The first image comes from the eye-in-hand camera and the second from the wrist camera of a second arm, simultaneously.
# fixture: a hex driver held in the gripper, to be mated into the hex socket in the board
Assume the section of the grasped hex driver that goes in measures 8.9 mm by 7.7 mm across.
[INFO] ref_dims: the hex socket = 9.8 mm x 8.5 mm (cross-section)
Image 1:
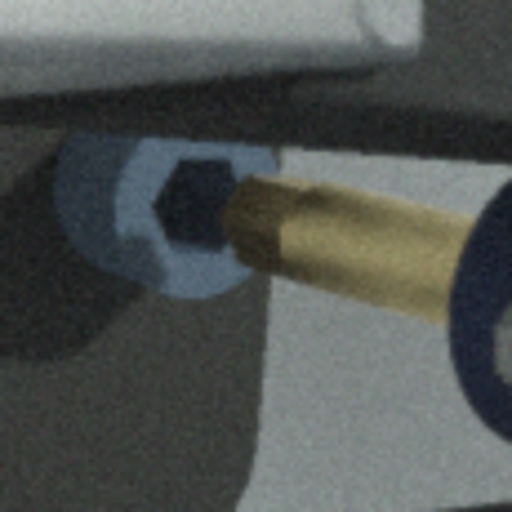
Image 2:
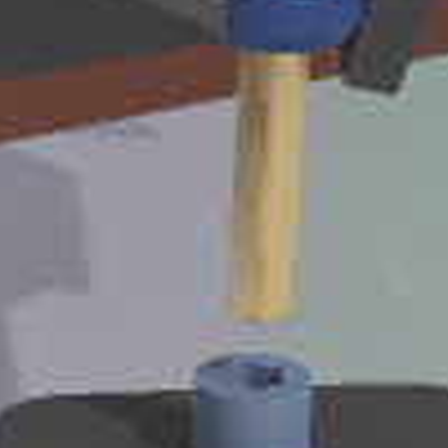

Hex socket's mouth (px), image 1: [200, 206]
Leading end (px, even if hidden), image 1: [260, 218]
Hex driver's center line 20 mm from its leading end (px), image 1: [396, 255]
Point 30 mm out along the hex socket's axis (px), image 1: [388, 270]
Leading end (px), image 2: [258, 312]
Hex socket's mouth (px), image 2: [252, 376]
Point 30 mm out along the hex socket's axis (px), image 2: [257, 171]
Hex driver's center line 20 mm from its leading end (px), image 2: [267, 175]
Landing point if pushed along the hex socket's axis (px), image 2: [256, 377]
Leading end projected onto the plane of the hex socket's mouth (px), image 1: [203, 199]
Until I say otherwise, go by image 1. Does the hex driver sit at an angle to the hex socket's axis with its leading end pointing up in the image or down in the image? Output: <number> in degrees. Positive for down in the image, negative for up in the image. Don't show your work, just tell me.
2.1
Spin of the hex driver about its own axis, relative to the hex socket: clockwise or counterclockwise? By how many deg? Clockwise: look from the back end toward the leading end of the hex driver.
0.2 deg counterclockwise
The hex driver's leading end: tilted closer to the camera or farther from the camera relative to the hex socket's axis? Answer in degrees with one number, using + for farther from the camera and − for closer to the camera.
-1.2
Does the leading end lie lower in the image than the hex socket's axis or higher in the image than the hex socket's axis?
Higher
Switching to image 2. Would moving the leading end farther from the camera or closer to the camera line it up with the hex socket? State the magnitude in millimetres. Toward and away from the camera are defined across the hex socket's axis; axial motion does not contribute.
0 mm
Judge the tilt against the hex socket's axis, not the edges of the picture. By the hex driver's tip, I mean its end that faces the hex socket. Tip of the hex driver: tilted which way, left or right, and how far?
1.9° to the left
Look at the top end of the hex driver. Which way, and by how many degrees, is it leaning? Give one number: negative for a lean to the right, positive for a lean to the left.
-1.9°
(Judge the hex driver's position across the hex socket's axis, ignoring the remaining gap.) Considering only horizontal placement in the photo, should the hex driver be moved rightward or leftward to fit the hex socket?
It should be moved leftward.
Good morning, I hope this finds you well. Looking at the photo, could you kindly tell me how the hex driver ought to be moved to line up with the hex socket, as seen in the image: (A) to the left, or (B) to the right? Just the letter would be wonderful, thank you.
A
